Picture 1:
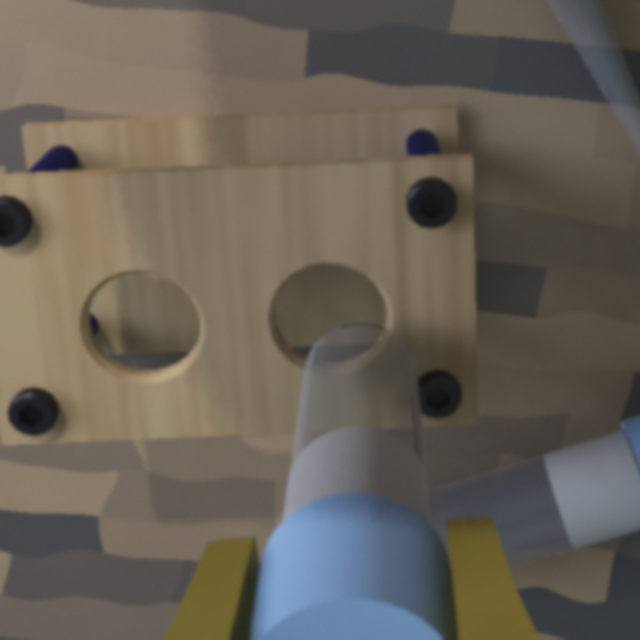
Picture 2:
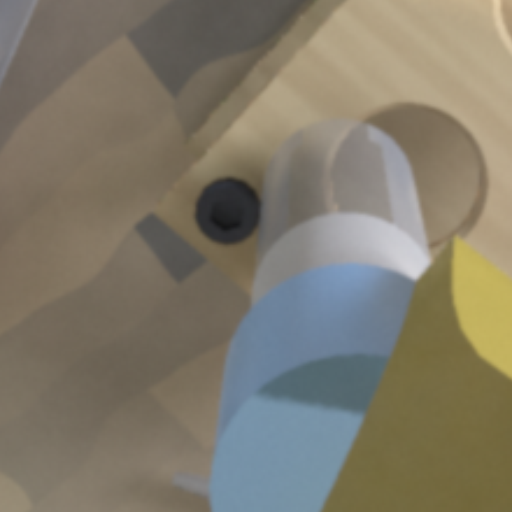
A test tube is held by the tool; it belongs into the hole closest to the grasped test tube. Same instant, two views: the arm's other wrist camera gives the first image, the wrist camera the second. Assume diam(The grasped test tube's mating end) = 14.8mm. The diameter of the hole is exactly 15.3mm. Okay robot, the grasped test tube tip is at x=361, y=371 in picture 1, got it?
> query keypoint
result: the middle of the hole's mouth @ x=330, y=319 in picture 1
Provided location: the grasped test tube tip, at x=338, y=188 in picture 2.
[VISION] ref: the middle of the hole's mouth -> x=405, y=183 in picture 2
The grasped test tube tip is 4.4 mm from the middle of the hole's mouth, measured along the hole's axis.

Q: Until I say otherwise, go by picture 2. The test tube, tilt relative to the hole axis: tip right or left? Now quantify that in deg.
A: 2° left

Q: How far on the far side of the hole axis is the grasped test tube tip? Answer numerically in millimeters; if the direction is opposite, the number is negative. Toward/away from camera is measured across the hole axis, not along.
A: -0.8

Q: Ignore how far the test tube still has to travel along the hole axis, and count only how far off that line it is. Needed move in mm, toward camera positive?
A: -0.8 mm

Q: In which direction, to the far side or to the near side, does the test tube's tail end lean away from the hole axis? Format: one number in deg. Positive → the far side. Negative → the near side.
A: 2

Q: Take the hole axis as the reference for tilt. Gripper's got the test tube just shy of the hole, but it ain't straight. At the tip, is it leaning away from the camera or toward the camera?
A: Toward

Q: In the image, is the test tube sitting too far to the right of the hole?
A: No

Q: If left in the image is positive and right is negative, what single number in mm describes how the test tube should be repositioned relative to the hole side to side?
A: -6.7 mm
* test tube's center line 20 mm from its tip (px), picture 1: x=358, y=455
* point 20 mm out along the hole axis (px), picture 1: x=324, y=400
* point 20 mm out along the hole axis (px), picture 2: x=410, y=251
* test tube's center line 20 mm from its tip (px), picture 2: x=343, y=267
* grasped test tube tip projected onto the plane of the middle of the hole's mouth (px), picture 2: x=339, y=174
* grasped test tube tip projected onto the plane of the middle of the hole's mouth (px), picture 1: x=361, y=355

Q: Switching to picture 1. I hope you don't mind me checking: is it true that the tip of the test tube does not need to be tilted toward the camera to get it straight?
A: No

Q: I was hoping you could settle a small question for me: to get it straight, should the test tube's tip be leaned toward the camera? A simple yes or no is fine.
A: Yes
